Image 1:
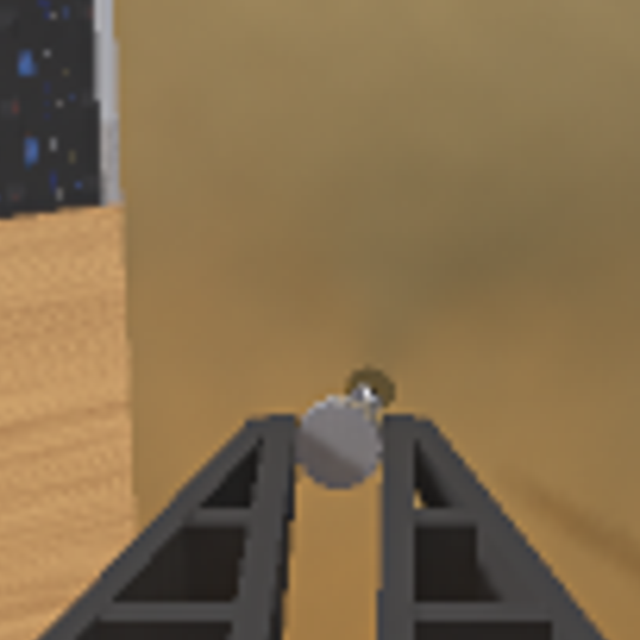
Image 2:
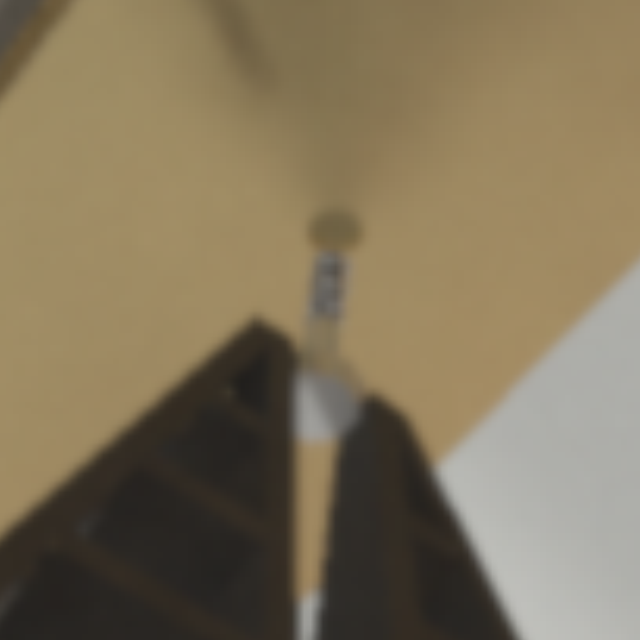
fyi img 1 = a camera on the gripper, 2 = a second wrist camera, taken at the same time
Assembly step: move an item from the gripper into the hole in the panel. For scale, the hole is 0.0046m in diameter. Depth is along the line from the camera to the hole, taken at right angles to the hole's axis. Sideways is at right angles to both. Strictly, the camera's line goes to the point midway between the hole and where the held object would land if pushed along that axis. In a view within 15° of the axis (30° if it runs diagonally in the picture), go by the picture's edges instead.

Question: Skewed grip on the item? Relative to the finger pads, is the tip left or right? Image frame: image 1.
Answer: right
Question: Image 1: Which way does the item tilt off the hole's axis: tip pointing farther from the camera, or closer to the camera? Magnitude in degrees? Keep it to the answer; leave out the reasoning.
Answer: farther, 7.3 degrees
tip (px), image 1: (364, 403)
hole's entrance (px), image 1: (370, 392)
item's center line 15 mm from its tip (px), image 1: (340, 441)
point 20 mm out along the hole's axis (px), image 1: (335, 474)
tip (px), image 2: (332, 262)
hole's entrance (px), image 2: (335, 232)
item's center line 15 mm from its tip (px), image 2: (314, 391)
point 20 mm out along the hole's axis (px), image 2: (335, 384)
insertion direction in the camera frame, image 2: [-0.02, -0.61, 0.80]
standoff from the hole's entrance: 4 mm
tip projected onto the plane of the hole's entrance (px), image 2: (332, 235)
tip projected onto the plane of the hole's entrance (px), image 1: (370, 388)
